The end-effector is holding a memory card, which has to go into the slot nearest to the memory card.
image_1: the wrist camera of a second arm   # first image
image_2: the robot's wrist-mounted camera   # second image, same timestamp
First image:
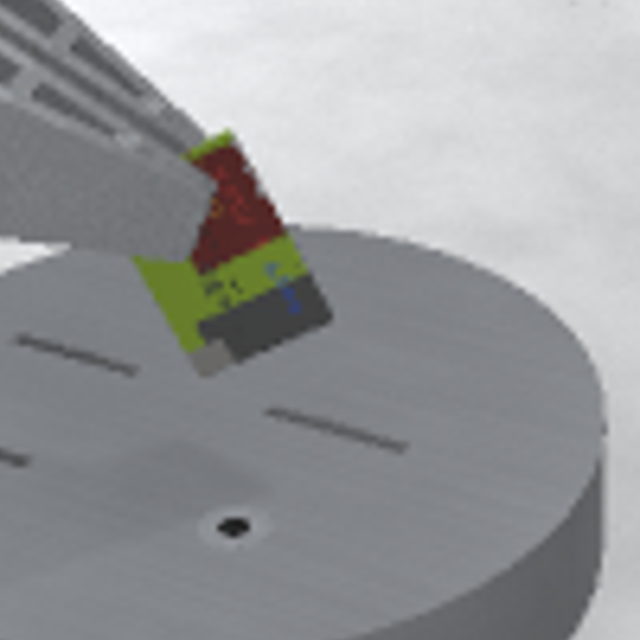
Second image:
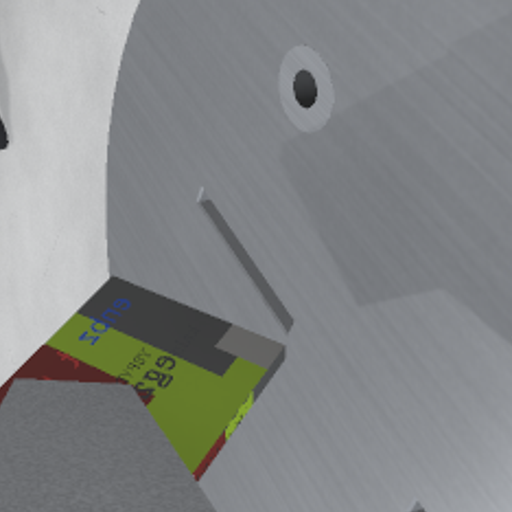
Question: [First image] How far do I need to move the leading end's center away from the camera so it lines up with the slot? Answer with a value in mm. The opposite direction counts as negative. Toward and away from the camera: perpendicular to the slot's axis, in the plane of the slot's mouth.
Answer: -3

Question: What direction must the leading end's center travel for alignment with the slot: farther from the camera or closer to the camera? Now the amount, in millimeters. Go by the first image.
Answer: 3 mm closer

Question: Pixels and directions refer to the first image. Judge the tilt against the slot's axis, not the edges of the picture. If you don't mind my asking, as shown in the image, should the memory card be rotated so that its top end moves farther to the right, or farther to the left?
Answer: Its top end should move 25° farther to the right.

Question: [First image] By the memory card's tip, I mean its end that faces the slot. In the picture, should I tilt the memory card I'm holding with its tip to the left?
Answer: Yes

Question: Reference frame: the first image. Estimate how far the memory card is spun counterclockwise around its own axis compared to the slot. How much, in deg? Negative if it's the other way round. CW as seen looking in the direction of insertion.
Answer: 16

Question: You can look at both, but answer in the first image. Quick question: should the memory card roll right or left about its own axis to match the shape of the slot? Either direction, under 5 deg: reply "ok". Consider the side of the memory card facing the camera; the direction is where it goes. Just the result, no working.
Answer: left

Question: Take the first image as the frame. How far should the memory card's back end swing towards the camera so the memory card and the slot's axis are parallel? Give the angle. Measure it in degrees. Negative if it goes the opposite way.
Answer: 20

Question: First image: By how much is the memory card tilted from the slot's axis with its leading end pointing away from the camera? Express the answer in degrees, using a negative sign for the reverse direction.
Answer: -20

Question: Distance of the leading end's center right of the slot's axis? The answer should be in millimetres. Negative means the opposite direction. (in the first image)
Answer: -10

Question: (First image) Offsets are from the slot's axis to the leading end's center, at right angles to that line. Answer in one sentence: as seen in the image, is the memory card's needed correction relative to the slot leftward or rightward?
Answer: Its needed correction is rightward.

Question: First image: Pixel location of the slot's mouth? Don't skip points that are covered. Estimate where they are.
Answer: (335, 428)

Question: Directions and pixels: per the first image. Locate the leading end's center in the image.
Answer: (267, 349)

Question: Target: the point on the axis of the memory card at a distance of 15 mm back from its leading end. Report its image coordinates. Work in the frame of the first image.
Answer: (218, 263)

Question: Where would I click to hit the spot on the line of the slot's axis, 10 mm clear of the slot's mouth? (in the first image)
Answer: (332, 373)

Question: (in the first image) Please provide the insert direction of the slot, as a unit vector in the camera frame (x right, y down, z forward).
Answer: [0.00, 0.82, 0.57]

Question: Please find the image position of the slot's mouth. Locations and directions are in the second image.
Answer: (241, 256)

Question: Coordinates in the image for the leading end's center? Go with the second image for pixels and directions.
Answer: (195, 314)

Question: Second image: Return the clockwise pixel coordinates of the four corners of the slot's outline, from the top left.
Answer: (201, 189), (292, 320), (286, 333), (197, 201)

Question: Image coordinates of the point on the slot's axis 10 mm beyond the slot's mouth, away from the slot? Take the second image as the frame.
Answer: (177, 268)

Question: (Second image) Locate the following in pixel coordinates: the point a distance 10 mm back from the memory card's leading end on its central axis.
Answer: (151, 364)

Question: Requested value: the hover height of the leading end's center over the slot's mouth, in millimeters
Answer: 13

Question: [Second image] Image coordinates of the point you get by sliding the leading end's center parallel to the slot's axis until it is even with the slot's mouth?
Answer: (284, 295)

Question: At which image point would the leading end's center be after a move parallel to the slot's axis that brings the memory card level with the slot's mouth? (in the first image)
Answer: (273, 422)

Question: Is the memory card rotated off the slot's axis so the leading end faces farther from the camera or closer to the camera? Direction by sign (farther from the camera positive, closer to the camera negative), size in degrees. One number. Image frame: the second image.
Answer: 19

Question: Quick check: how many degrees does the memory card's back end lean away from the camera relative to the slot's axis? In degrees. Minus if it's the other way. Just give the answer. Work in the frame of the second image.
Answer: -19
